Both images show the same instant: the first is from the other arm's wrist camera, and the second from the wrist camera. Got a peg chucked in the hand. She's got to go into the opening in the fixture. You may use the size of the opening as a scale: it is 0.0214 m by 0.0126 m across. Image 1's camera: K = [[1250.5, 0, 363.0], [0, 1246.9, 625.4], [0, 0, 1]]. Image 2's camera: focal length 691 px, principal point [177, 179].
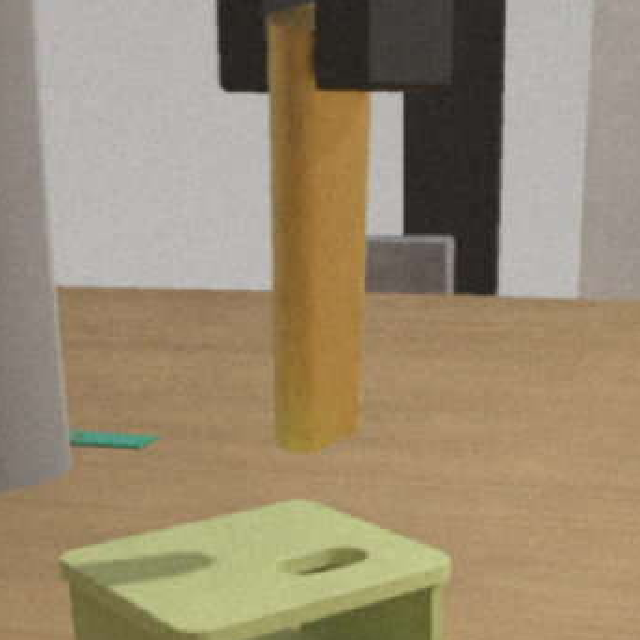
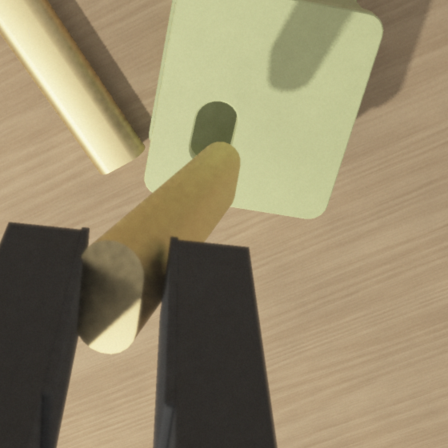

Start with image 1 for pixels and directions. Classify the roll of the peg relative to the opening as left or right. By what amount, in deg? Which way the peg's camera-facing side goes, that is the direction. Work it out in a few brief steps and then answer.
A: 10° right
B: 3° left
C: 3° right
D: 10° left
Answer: Across its leading end, its midline runs from [280, 447] to [352, 415]
Matched to the opening, that would run from [279, 446] to [354, 417]
So it's rolled about 3° right
=> C
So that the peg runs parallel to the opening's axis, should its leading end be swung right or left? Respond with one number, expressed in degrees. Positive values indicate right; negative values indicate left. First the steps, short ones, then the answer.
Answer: Leading end at [317, 431]
50 mm back along its center line: [319, 198]
If it were straight, that would be at [310, 176]
The difference has a component of 8.5 px right
At about 5.38 px/mm, that's 8.5 / 5.38 = 1.6 mm
Its tail end leans asin(1.6 / 50) = 2° that way, so its leading end points left
=> 2
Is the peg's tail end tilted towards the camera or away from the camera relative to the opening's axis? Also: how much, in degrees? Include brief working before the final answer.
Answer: If it were straight, the peg would be seen about 76° from end-on
It's seen about 56° from end-on
Its tail end leans 76 - 56 = 20° towards the camera, so its leading end points away from the camera
=> 20° towards
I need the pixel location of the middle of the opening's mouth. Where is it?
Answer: [321, 559]
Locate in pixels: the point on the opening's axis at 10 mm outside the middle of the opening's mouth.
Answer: [319, 515]
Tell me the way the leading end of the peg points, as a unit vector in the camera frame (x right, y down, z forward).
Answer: [-0.03, 0.74, 0.68]
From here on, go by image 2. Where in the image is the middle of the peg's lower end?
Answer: [218, 177]
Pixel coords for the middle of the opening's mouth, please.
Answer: [213, 134]
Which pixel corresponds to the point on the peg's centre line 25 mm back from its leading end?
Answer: [195, 202]
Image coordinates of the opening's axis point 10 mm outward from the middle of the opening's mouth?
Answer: [215, 148]
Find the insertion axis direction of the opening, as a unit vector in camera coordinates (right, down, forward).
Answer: [0.01, -0.46, 0.89]
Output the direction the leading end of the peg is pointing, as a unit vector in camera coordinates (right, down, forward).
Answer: [0.27, -0.24, 0.93]
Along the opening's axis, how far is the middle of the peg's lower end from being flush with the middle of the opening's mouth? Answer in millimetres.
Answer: 28.2 mm
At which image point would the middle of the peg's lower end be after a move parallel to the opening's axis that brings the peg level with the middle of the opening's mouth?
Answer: [213, 134]
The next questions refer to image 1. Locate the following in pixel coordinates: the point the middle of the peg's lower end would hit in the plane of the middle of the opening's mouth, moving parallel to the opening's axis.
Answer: [320, 559]
